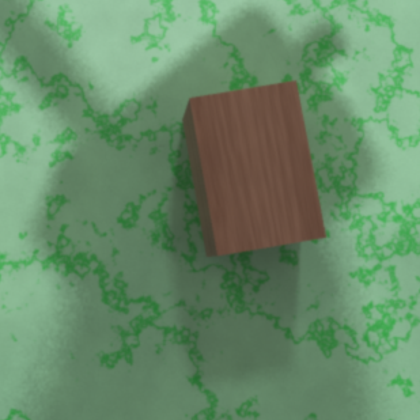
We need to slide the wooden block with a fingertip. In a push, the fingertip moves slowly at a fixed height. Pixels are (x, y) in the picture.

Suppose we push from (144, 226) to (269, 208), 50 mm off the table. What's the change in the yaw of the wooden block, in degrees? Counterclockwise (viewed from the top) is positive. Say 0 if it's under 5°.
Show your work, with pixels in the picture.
In the picture, it goes mostly right.
The center of mass is at (248, 173). Projected to the push's height, it's at (253, 169).
The push's line passes below the center of mass.
Pushing right, below the center of mass, turns it counterclockwise.
Answer: 48
